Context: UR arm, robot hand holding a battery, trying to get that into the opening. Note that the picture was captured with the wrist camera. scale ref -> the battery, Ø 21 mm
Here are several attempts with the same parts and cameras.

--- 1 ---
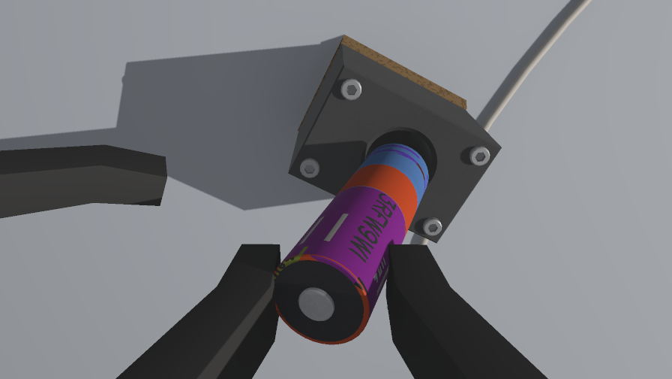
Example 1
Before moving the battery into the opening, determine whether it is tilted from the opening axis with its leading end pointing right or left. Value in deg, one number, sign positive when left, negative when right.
-18

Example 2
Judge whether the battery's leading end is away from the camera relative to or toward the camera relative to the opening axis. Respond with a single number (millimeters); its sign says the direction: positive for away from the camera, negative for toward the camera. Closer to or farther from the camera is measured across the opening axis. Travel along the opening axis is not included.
1
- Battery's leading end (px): [395, 174]

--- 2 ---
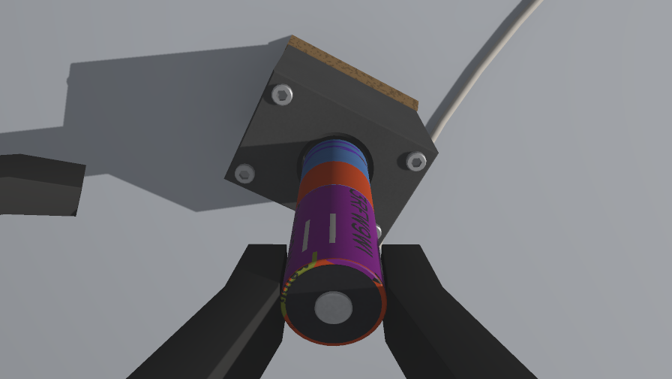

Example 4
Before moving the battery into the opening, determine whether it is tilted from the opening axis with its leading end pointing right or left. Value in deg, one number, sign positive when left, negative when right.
0

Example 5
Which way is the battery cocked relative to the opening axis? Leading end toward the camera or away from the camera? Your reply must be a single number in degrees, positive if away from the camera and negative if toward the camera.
0

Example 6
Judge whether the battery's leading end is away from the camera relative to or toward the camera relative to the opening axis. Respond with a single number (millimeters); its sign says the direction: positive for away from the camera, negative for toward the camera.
0
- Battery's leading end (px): [335, 169]
